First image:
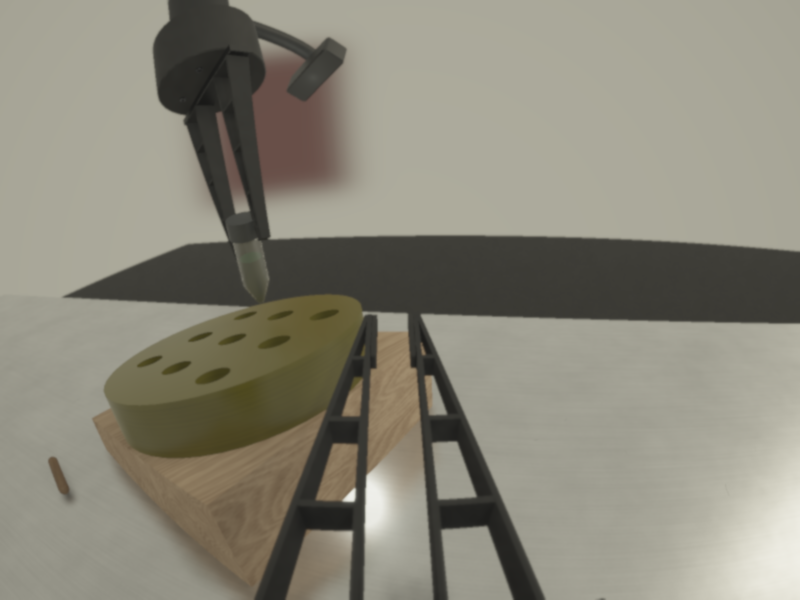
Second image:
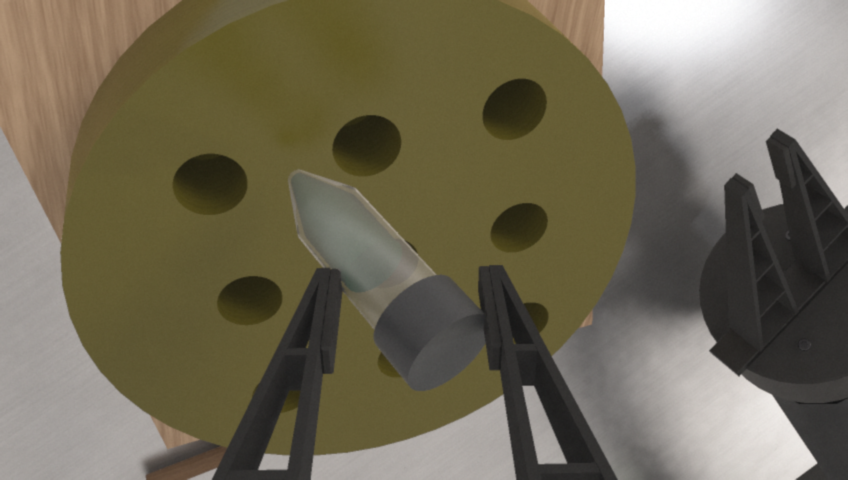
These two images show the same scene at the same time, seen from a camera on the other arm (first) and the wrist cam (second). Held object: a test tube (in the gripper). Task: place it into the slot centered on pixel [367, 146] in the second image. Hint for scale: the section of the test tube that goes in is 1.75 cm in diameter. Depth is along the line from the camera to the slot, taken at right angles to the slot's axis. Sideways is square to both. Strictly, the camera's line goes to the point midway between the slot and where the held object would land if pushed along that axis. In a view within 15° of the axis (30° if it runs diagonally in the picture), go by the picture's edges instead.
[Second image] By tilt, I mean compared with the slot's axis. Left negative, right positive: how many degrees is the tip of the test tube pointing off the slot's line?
-17°
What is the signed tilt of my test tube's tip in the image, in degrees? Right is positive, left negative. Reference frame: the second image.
-17°
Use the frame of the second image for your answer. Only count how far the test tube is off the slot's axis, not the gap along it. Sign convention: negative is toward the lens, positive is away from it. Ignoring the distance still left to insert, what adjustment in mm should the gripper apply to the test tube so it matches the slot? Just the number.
5
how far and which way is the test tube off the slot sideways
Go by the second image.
19 mm left
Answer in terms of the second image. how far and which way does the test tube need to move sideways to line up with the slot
19 mm right
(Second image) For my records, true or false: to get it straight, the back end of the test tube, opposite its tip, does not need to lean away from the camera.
True
